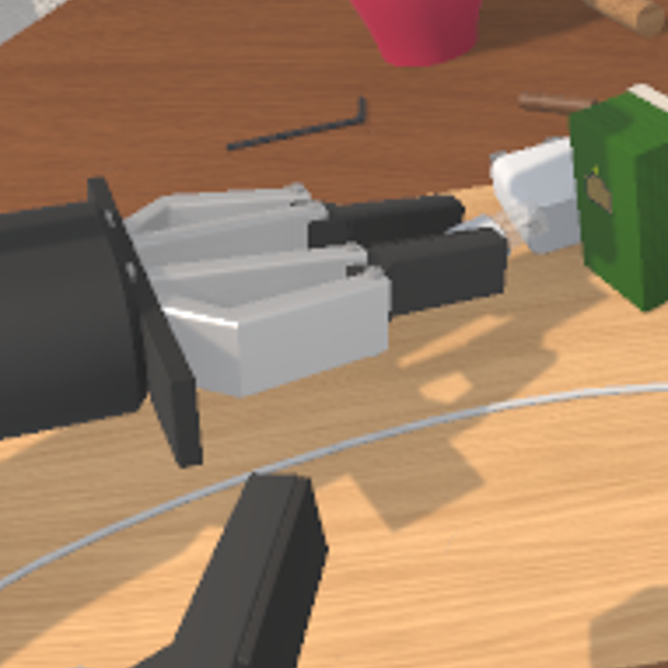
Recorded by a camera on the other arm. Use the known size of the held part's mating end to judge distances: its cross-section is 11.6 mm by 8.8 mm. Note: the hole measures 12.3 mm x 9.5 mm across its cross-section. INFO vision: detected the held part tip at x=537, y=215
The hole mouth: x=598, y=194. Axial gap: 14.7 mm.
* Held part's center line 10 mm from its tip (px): x=510, y=228
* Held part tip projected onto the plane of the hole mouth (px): x=576, y=197
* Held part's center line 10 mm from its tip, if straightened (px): x=510, y=227
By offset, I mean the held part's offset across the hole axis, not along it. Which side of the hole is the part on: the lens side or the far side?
the far side
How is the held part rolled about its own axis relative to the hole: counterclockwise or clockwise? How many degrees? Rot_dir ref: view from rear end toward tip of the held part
Hard to tell from this view: probably between 5 degrees clockwise and 40 degrees counterclockwise. I'd look again from closer, or from another side.
